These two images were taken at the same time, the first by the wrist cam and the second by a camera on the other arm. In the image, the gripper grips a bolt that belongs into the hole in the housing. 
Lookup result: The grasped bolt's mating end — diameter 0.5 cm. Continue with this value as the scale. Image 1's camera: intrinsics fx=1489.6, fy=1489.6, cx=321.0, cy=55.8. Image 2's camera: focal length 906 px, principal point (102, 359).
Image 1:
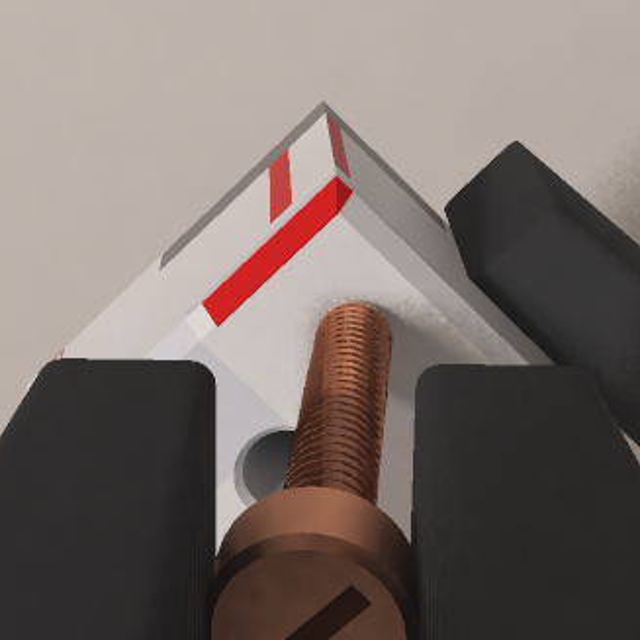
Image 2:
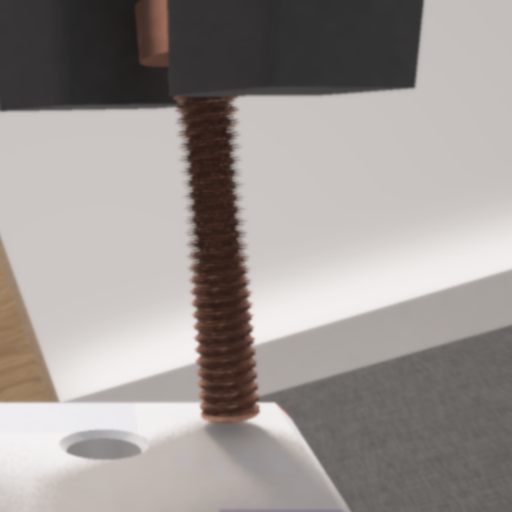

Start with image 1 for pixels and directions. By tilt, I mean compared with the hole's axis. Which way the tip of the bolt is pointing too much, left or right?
It points too much to the right.
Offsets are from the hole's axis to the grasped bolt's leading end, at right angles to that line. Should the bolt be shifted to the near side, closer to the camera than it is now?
No
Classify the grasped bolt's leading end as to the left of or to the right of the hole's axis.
Right
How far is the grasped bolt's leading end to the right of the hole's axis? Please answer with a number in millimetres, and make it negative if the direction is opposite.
5.3
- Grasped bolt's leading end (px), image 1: (354, 336)
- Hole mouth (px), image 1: (286, 474)
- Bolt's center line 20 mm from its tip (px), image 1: (330, 492)
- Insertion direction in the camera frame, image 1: [-0.04, -0.20, 0.98]
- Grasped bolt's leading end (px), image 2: (230, 415)
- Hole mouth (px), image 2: (104, 443)
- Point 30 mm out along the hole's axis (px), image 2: (104, 29)
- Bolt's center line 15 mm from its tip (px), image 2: (215, 229)
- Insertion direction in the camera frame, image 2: [0.00, 0.97, 0.25]
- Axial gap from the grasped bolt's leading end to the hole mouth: 0.9 mm
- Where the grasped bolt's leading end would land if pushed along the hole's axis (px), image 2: (229, 426)
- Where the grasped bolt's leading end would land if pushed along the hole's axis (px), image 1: (353, 330)
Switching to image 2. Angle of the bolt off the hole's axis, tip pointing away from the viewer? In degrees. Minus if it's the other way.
-4
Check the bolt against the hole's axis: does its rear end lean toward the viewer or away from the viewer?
Away
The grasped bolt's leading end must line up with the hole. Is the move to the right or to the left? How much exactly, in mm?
Left, 9.9 mm
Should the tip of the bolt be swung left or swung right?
It should be swung left.
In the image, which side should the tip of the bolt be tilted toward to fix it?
Left
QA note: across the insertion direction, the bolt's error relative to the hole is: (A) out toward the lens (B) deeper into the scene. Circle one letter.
B
